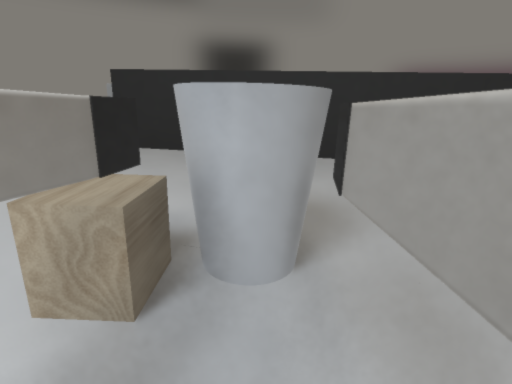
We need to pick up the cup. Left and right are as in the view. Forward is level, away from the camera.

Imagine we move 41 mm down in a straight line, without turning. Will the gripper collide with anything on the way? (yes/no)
no
